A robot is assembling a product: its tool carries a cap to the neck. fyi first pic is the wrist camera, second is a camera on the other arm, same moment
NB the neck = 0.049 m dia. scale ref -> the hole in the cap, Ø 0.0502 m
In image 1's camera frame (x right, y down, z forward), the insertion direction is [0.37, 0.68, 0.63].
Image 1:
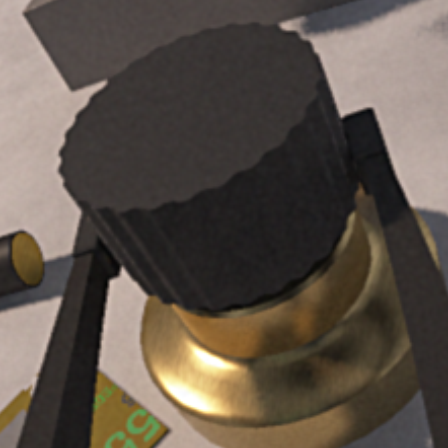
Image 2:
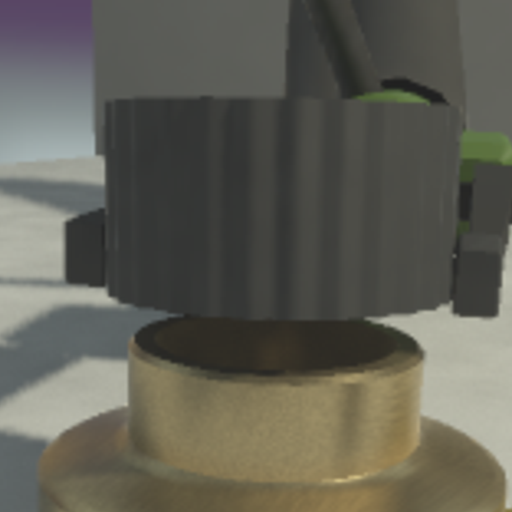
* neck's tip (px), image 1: [249, 229]
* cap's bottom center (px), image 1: [236, 205]
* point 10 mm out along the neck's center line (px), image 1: [233, 198]
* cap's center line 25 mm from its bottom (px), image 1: [191, 121]
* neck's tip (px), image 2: [276, 338]
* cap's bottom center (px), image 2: [279, 292]
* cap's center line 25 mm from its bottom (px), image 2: [282, 134]
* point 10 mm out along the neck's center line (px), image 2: [278, 278]
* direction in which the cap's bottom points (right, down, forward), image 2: [-0.02, 0.98, 0.21]
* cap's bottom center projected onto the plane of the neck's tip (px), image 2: [278, 338]
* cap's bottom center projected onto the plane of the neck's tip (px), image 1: [248, 229]
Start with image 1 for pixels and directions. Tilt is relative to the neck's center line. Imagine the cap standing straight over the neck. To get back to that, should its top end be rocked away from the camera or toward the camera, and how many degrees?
Away from the camera, 3 degrees.
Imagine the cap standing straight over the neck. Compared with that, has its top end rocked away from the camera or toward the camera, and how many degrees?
Toward the camera, 3 degrees.
